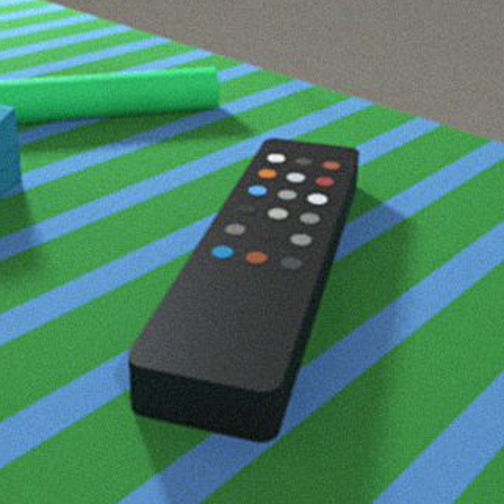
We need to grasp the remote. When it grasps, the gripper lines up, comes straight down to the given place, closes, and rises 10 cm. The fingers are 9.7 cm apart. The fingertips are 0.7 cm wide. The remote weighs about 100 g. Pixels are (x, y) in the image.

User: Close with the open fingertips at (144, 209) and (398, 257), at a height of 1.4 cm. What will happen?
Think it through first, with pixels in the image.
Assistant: Way in: clear.
The fingers overlap it by 0.3 cm from their tips.
Width at the pads: 4.3 cm
Once gripped, the pads press on it head-on.
Weight: about 100 g
Center of mass: (269, 250), 0.3 cm horizontally from the middle of where it's gripped
The pads can hold that.
Answer: It's held firmly, and lifts cleanly.
